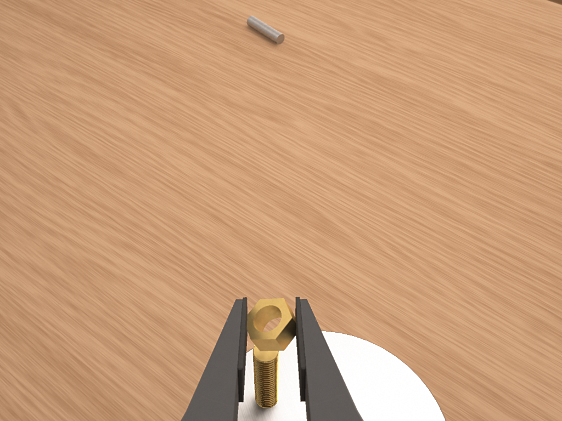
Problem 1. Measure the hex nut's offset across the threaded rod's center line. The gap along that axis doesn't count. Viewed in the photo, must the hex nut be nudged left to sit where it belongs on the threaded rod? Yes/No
Yes
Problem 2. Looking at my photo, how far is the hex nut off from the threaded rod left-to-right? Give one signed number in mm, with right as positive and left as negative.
+4 mm
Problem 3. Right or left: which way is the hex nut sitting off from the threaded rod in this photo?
right
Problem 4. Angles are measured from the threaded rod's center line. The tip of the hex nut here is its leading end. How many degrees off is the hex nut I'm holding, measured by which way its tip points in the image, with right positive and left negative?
22°
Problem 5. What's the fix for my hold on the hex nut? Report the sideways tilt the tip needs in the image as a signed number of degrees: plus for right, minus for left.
-22°
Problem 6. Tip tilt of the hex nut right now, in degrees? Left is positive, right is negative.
-22°
